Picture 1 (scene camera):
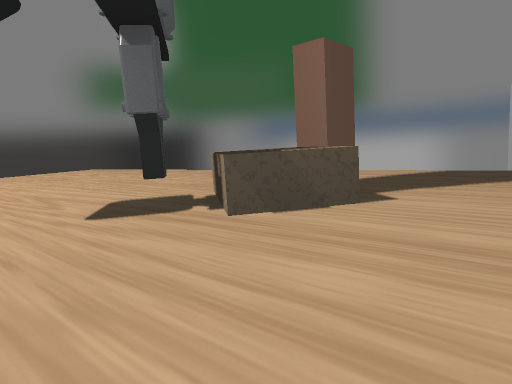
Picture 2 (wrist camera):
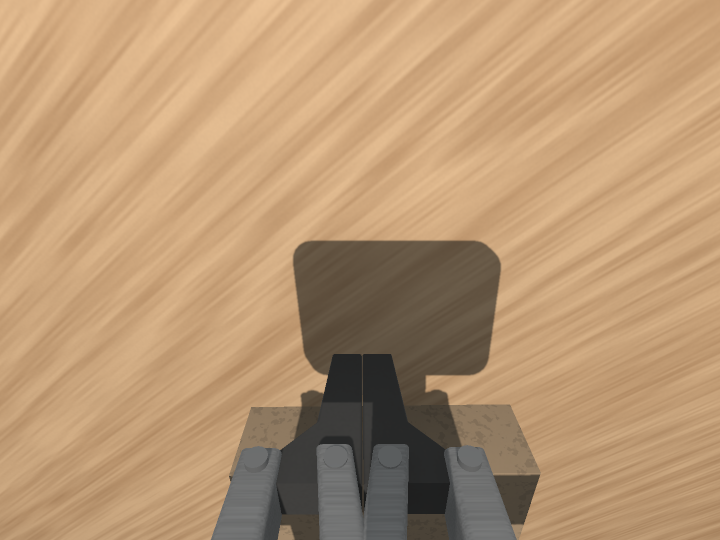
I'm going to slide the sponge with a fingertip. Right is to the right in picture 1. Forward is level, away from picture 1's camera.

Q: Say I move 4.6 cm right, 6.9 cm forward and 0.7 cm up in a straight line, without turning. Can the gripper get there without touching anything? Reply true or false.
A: false
